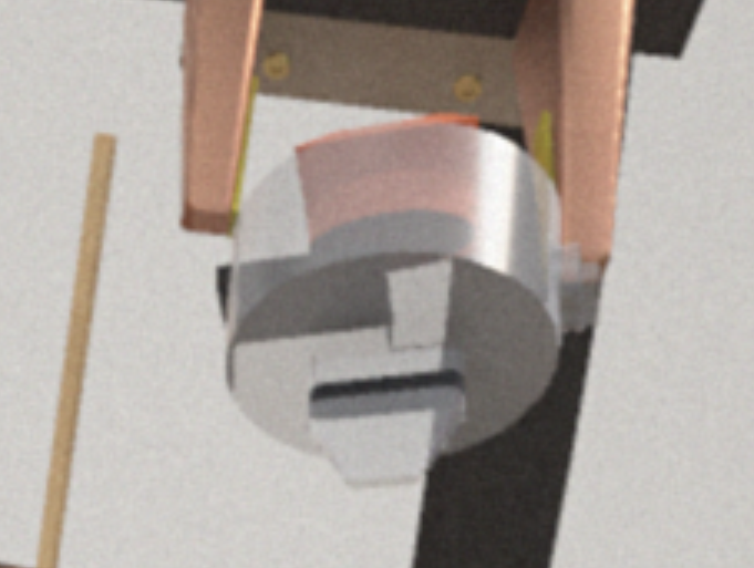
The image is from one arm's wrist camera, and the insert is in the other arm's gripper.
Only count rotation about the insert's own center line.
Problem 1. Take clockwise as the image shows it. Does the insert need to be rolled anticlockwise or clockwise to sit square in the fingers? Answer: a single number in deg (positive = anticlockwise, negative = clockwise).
-19
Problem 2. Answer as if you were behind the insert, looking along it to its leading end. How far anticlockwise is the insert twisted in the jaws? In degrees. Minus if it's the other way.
-19
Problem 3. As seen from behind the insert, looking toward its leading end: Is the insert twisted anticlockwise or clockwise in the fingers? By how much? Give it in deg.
19 degrees clockwise
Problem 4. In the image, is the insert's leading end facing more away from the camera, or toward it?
Toward
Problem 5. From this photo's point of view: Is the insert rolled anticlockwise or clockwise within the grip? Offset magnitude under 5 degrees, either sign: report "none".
Anticlockwise
